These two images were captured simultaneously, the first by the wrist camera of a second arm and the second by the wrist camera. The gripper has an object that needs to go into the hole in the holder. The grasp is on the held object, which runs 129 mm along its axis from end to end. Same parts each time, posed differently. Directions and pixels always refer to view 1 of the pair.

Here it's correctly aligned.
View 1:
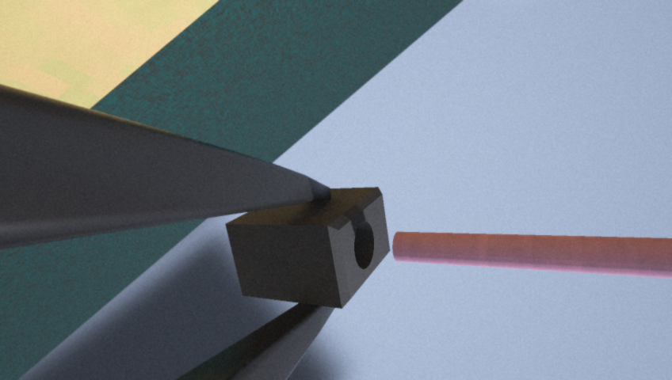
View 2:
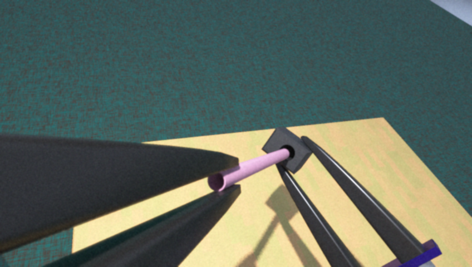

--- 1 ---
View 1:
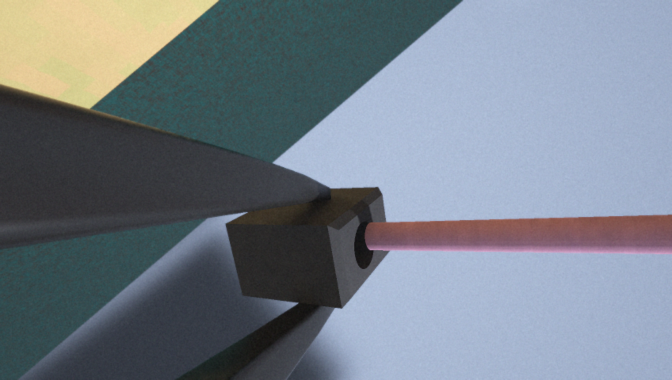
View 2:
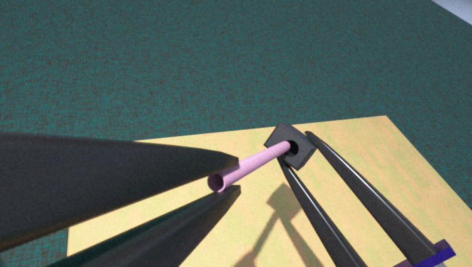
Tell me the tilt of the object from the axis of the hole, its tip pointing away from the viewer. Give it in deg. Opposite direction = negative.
+2
